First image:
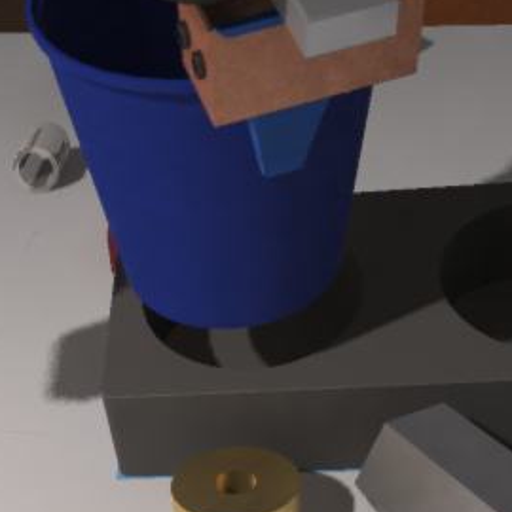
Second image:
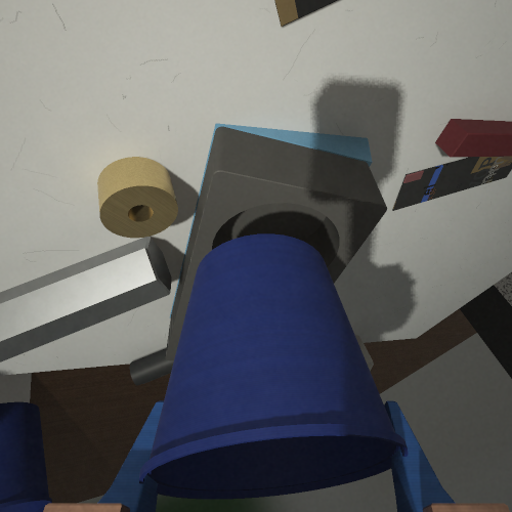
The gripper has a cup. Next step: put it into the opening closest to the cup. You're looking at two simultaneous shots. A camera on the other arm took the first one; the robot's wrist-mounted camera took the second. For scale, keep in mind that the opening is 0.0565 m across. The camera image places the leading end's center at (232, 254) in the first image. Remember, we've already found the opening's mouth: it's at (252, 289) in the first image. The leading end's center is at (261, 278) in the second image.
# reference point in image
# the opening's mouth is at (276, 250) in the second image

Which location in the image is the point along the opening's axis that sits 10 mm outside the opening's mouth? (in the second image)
(278, 268)
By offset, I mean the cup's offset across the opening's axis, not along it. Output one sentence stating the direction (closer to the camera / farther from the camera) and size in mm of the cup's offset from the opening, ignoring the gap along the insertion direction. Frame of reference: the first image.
The cup is 8.6 mm closer to the camera.
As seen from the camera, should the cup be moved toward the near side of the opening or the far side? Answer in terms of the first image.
far
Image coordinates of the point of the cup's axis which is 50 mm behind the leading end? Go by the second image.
(272, 415)
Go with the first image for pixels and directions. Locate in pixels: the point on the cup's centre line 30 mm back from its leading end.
(223, 141)
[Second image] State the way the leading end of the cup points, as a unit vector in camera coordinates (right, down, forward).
[-0.09, -0.71, 0.70]
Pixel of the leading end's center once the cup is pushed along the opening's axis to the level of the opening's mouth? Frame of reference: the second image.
(259, 242)
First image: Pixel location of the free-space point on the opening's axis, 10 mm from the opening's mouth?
(249, 258)
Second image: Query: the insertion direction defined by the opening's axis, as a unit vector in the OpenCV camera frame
[-0.08, -0.71, 0.70]
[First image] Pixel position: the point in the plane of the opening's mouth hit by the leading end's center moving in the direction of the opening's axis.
(238, 314)
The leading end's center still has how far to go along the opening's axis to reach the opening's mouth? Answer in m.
0.0189 m
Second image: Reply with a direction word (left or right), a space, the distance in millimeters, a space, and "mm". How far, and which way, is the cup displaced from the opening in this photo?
left 7.1 mm
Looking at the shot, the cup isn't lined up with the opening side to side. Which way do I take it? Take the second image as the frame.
Right
